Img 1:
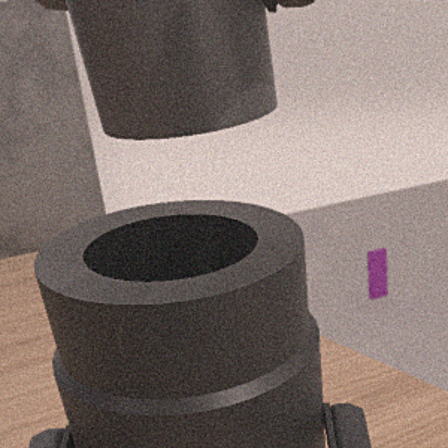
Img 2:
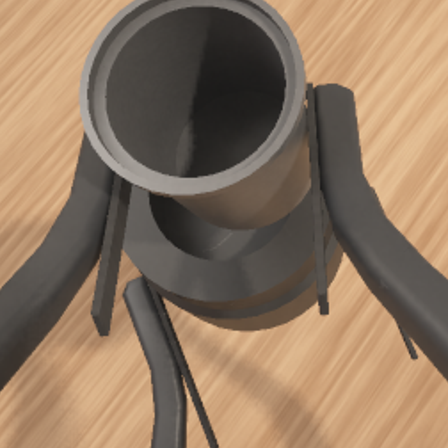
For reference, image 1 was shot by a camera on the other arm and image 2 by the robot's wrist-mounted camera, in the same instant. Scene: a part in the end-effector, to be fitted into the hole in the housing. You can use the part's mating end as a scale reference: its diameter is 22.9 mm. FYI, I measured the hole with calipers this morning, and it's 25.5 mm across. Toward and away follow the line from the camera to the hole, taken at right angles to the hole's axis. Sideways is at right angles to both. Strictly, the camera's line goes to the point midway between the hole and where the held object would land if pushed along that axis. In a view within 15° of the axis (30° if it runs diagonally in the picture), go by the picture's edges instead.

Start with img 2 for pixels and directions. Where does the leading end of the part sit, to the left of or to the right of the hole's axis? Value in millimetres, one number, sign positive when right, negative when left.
+5.4

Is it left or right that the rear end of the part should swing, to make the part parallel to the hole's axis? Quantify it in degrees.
right, 4 deg

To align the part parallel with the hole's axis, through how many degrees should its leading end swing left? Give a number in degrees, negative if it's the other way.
+4
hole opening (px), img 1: [171, 244]
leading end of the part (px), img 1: [191, 116]
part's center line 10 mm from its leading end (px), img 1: [173, 30]
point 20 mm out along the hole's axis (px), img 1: [146, 99]
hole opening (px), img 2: [222, 187]
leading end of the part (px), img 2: [244, 157]
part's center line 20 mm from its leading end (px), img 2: [215, 117]
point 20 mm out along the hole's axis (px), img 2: [203, 156]
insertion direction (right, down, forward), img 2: [-0.02, 0.30, 0.95]
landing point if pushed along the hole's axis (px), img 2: [256, 184]
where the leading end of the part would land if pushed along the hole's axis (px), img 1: [209, 246]

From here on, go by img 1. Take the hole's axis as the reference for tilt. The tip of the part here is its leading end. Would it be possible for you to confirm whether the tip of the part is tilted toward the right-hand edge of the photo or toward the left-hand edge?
It is tilted toward the right-hand edge.

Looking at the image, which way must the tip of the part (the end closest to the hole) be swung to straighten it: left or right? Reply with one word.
left
